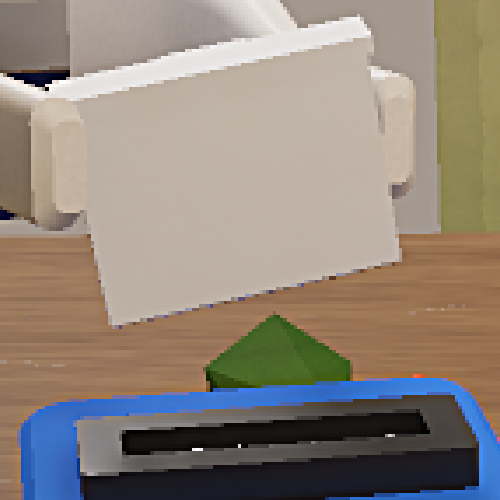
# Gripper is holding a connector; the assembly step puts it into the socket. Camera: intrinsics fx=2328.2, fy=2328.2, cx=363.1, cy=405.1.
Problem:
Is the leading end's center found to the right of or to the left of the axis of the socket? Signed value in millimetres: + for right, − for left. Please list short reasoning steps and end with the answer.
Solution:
Leading end at [253, 284], socket at [274, 432]
Gap along the axis ≈ 13.3 mm
Pushed straight in, it lands at [257, 397]
Its miss has a component of 16.3 px left
Scale that way ≈ 9.11 px/mm
Offset = 16.3 / 9.11 = 1.8 mm
So: -1.8
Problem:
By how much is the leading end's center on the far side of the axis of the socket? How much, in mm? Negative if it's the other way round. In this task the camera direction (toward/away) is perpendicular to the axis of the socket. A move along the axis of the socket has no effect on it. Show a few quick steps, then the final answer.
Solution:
Leading end at [253, 284], socket at [274, 432]
Gap along the axis ≈ 13.3 mm
Pushed straight in, it lands at [257, 397]
Its miss has a component of 35.6 px to the far side
Scale that way ≈ 3.28 px/mm
Offset = 35.6 / 3.28 = 10.9 mm
So: 10.9
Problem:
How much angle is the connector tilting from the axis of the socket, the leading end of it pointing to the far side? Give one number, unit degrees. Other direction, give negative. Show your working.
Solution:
If it were straight, the connector would be seen about 72° from end-on
It's seen about 66° from end-on
Its rear end leans 72 - 66 = 6° to the near side, so its leading end points to the far side
So: 6
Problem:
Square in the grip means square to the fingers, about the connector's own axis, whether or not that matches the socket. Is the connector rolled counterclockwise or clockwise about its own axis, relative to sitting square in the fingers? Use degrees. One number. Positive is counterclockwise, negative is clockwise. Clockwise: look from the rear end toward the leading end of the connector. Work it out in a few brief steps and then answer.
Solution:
Across its leading end, its midline runs from [108, 317] to [395, 251]
Square in the fingers, that would run from [120, 333] to [380, 237]
So it's rolled about 17° clockwise
So: -17
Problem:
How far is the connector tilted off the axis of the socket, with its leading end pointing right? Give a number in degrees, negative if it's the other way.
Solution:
8
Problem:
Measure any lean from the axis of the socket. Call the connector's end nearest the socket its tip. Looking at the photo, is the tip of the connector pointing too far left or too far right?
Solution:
It's pointing too far right.
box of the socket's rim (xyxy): [119, 409, 430, 455]
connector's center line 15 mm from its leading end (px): [228, 158]
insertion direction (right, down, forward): [0.02, 0.93, 0.36]
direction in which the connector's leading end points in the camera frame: [0.16, 0.88, 0.46]
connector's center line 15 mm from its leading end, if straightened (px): [248, 151]
